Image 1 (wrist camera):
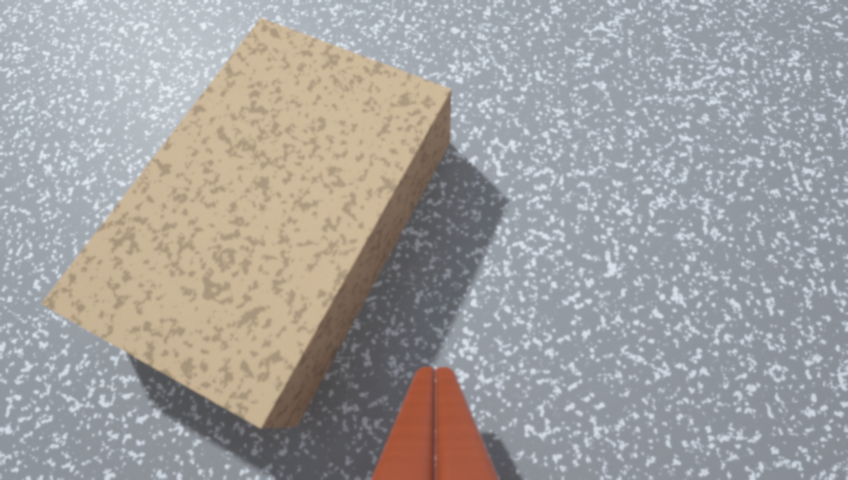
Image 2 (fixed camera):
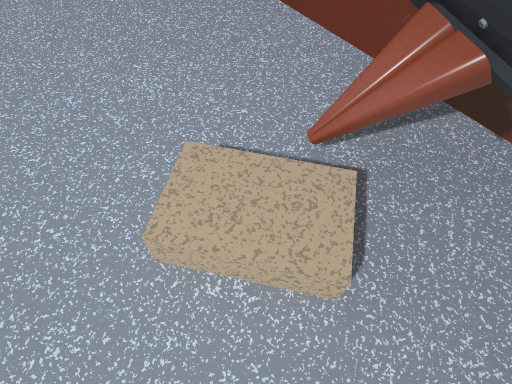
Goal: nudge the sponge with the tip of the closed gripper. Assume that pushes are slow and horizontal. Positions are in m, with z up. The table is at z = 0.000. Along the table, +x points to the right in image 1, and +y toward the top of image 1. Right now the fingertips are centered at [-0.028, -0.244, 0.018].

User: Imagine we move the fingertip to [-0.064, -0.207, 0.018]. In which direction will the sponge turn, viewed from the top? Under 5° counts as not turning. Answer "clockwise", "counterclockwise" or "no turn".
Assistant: no turn

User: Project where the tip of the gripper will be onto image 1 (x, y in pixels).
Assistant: [312, 241]

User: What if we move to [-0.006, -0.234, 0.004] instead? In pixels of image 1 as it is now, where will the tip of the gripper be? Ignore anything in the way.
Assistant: [510, 339]

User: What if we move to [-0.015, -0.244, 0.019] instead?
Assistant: [486, 372]

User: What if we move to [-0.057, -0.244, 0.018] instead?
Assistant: [325, 374]
